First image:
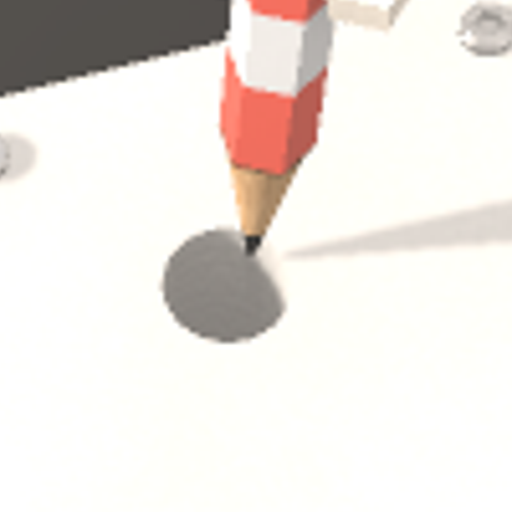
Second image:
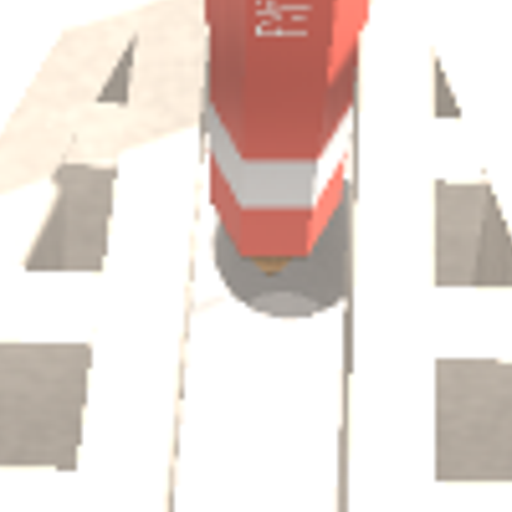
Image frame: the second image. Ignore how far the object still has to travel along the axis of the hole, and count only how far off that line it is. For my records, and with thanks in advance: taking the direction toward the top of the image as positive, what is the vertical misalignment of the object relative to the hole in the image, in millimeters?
-2.4 mm
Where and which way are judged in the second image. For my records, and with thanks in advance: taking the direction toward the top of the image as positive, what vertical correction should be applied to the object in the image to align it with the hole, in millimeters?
+2.4 mm
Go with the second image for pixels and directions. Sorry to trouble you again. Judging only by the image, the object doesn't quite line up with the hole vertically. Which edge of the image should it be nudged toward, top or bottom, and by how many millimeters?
Top, 2.4 mm
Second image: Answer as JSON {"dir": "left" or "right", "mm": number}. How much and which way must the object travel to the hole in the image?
{"dir": "right", "mm": 1.2}
